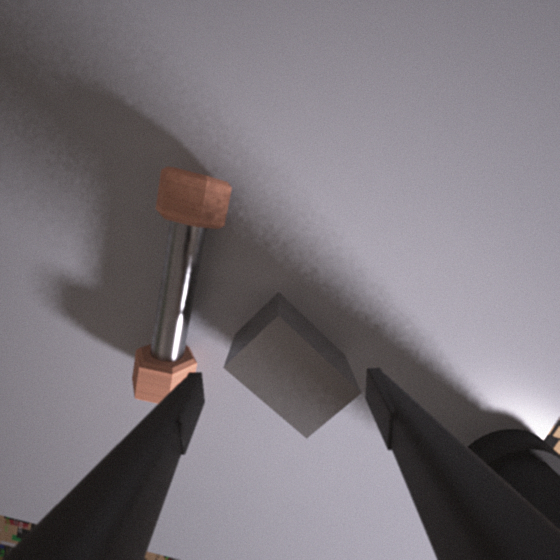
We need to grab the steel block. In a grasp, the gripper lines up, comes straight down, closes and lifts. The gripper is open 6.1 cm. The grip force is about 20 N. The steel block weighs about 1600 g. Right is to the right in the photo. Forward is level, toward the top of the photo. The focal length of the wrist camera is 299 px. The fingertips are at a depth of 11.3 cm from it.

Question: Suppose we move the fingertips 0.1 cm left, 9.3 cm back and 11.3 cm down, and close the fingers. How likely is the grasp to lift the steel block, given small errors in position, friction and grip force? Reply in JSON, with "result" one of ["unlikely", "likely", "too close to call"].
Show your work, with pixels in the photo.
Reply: Open fingertips: (244, 405) and (318, 403)
Their height above the table: 1.2 cm
Way in: clear.
The fingers overlap it by 3.9 cm from their tips.
They meet a corner or a slope.
That's too steep for friction to hold.
Answer: {"result": "unlikely"}

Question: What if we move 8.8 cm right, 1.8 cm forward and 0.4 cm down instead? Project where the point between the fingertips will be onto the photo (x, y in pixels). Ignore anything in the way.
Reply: (518, 335)

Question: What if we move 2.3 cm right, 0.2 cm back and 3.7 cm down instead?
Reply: (329, 345)

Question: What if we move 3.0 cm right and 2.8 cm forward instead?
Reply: (370, 315)

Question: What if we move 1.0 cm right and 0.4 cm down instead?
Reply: (310, 379)

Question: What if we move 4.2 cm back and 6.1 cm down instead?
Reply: (282, 387)

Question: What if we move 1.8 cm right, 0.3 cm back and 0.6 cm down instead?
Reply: (329, 382)

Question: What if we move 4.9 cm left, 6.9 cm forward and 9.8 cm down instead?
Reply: (205, 200)
